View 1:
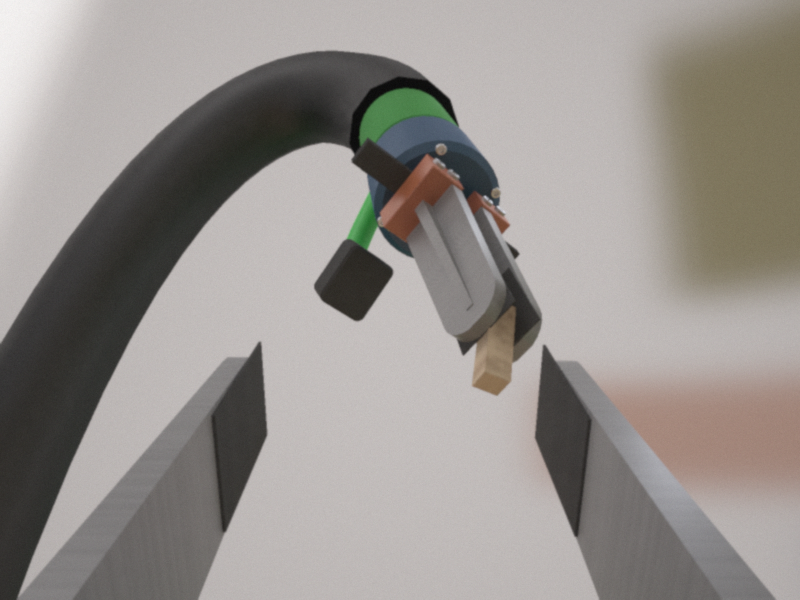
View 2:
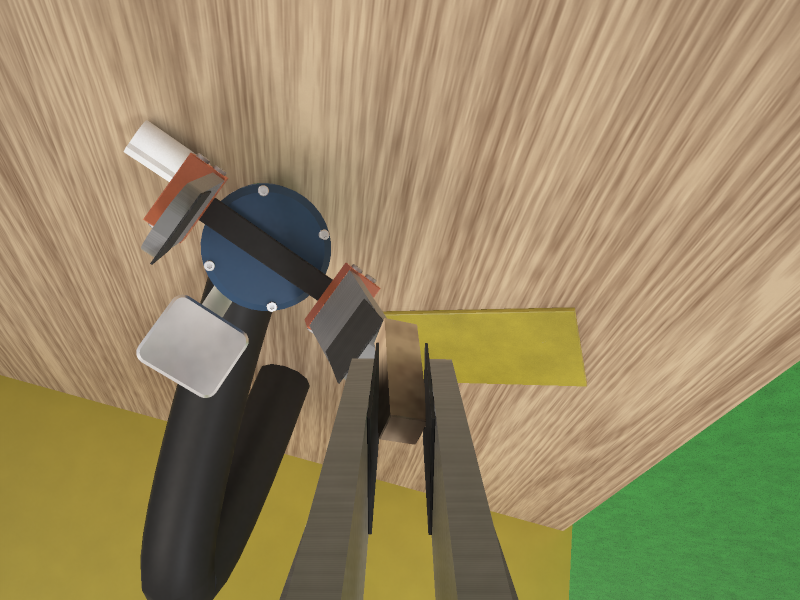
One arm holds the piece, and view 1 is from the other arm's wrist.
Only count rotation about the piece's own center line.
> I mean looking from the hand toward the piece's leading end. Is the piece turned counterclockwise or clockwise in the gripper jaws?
clockwise
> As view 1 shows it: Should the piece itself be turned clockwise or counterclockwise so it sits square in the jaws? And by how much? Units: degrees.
18° clockwise
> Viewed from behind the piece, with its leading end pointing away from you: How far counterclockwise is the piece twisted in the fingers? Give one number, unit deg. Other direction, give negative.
-18
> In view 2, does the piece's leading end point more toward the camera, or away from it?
away
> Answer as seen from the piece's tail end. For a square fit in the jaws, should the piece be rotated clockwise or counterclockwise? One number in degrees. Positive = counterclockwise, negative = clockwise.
18
